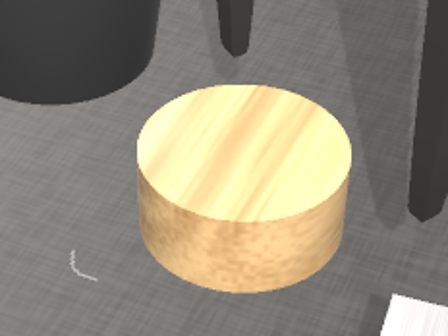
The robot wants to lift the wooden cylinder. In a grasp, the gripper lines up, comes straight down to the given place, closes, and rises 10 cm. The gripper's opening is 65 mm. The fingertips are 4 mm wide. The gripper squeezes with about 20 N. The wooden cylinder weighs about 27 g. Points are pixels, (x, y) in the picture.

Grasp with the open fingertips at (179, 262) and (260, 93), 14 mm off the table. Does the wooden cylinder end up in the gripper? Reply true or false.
true
